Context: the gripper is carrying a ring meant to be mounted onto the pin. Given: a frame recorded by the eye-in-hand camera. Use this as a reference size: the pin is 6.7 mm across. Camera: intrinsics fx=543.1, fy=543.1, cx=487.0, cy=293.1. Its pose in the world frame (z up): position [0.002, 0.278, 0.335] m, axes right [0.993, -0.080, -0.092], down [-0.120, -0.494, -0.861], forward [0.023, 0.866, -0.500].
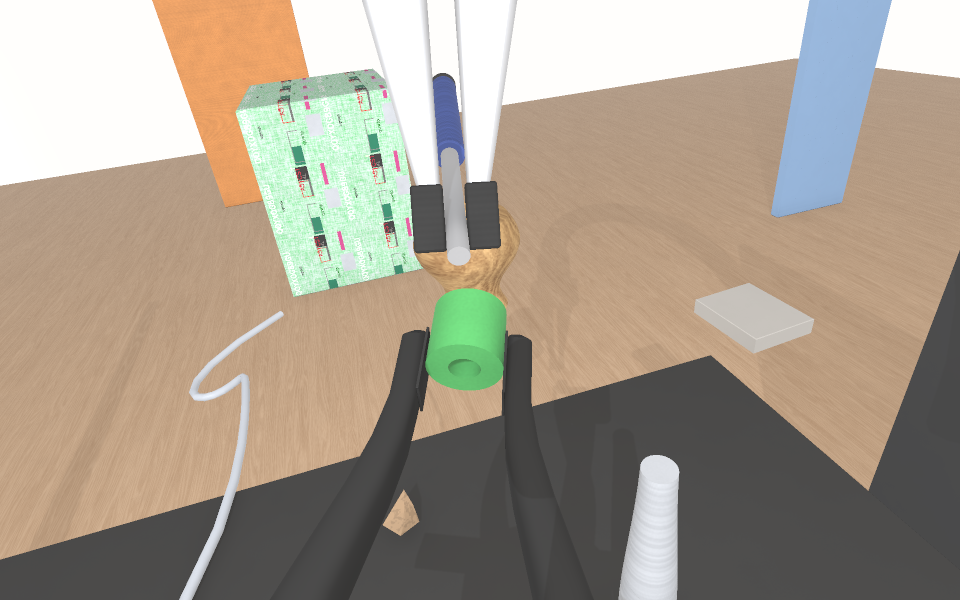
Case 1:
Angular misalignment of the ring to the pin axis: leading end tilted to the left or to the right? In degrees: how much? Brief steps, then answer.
Leading end at [470, 312]
10 mm back along its center line: [467, 343]
If it were straight, that would be at [473, 340]
The difference has a component of 6.9 px to the left
At about 4.19 px/mm, that's 6.9 / 4.19 = 1.6 mm
Its rear end leans asin(1.6 / 10) = 9° that way, so its leading end points to the right
Final answer: Right, 9 deg
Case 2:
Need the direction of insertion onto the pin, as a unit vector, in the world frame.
[0.00, 0.98, 0.18]
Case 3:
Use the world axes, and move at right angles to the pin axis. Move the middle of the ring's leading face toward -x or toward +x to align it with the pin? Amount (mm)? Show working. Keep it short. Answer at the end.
Move to the right ≈ -1.7 mm, along [1.00, 0.00, -0.03]
Move away from the viewer ≈ 0.1 mm, along [-0.03, 0.18, -0.98]
x: -1.7 × 1.0 + 0.1 × -0.03 = -1.7 mm
Final answer: -x, 1.7 mm
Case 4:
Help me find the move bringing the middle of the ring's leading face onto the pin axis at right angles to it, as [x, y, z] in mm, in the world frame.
[-1.7, 0.0, -0.1]
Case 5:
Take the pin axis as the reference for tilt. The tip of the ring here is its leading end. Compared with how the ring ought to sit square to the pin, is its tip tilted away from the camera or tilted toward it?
Toward it
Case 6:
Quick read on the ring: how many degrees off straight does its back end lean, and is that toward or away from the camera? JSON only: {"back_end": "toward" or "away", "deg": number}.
{"back_end": "away", "deg": 7}
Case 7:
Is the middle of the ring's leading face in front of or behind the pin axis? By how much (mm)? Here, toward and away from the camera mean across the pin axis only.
In front, 0.1 mm
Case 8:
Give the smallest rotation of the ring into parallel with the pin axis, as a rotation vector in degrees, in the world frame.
[-6, -2, 9]
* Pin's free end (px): [458, 256]
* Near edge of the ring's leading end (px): [467, 287]
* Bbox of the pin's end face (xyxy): [447, 246, 470, 265]
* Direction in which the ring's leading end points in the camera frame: [0.06, -0.73, 0.68]
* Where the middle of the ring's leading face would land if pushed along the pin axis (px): [464, 255]
